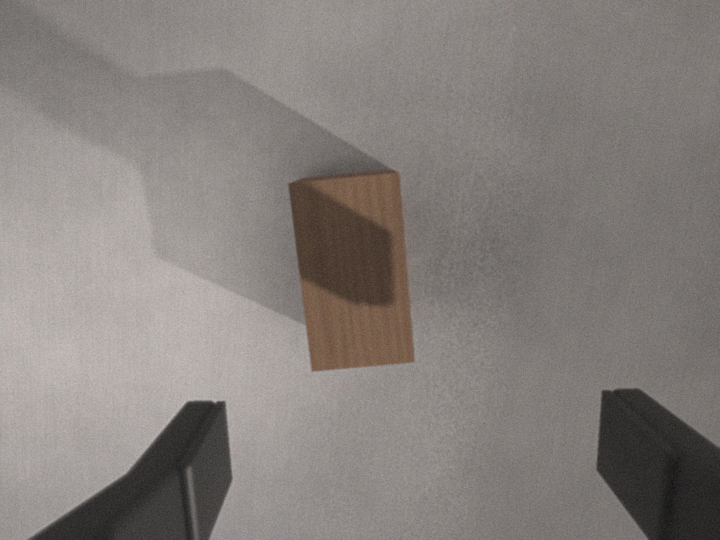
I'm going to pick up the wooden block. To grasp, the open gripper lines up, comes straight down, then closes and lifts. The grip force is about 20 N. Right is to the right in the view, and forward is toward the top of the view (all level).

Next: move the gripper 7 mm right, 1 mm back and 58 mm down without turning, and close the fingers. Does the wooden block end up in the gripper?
No
